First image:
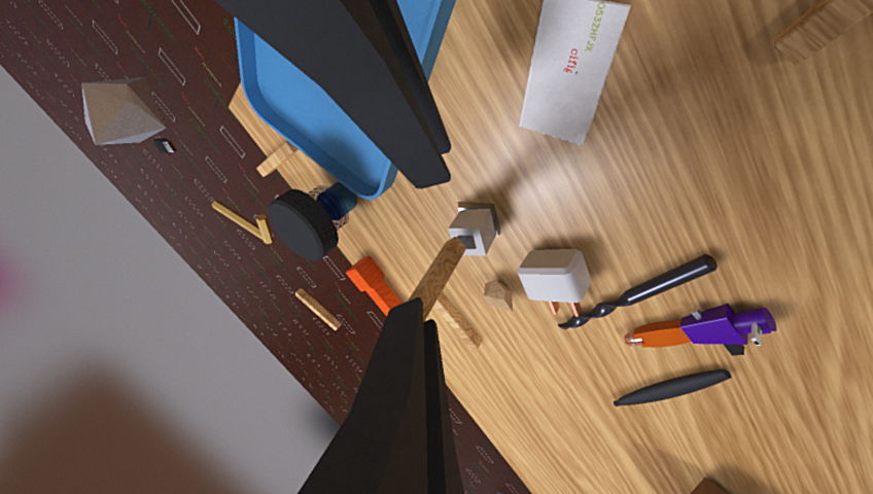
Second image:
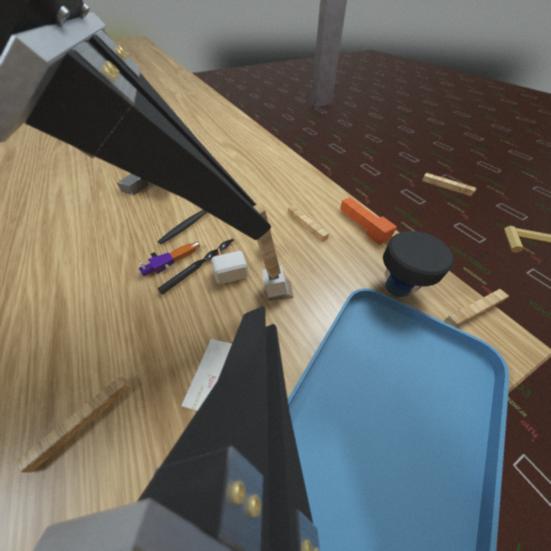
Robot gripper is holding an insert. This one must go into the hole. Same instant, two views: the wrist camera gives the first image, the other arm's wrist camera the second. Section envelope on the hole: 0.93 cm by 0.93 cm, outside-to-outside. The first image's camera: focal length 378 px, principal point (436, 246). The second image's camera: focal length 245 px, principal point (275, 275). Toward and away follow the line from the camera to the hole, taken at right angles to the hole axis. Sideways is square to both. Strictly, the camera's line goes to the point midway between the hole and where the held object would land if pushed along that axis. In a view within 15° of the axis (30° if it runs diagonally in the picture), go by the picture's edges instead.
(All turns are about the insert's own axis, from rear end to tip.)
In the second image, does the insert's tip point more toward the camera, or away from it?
away
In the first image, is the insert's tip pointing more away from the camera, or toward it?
away
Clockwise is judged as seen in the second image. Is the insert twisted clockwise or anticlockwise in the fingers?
anticlockwise
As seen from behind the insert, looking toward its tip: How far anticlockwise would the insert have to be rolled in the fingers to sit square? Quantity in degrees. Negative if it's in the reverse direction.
-19
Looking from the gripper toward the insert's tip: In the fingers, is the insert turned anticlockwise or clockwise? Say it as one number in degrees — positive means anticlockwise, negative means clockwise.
19
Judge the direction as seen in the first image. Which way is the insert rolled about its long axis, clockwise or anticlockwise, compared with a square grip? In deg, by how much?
anticlockwise, 19 degrees
